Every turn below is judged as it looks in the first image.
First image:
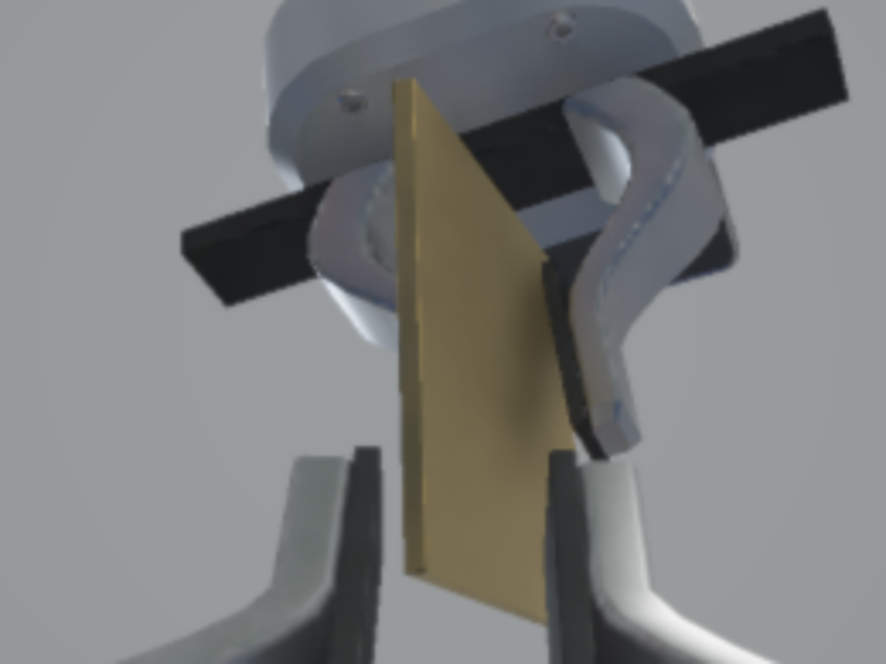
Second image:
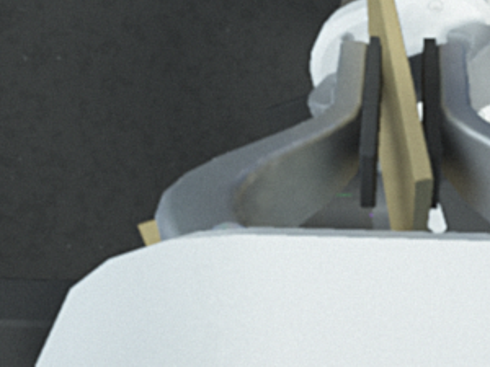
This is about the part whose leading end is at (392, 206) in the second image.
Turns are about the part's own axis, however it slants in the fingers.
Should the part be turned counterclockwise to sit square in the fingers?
yes

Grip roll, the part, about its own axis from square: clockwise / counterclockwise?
clockwise
